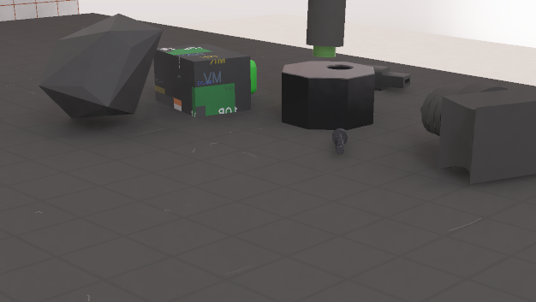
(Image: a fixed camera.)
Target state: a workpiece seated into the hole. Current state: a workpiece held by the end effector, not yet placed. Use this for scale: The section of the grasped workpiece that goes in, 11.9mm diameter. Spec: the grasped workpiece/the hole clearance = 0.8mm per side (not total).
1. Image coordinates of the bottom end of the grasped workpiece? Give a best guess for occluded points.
(324, 56)

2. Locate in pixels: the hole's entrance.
(339, 67)

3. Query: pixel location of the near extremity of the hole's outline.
(339, 69)

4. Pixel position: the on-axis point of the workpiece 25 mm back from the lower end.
(326, 6)

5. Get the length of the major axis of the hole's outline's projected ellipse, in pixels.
25 px

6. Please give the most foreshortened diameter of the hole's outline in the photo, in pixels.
5 px

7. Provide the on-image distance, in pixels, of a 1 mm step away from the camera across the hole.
0.3

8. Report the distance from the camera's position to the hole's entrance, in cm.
47.9 cm

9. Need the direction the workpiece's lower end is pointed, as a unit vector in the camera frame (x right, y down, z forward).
[-0.05, 0.96, 0.28]

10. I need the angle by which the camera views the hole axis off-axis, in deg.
80°

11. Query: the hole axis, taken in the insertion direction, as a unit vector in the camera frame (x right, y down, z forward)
[-0.02, 0.93, 0.37]

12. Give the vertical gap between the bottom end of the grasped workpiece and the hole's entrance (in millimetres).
7 mm

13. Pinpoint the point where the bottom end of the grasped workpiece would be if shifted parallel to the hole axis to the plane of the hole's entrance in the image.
(323, 70)

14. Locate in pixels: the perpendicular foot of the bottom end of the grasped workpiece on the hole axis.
(340, 53)

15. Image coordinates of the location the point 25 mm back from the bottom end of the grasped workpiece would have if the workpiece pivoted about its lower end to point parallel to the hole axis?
(325, 7)

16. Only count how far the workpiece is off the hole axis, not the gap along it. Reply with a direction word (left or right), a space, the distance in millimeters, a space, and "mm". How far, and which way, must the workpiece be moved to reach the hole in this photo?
right 8 mm

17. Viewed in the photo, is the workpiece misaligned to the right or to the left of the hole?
Left

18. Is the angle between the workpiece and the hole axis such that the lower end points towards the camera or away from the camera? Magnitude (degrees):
towards, 6°

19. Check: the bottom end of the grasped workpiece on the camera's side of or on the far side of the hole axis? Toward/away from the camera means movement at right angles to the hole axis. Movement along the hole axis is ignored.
camera's side
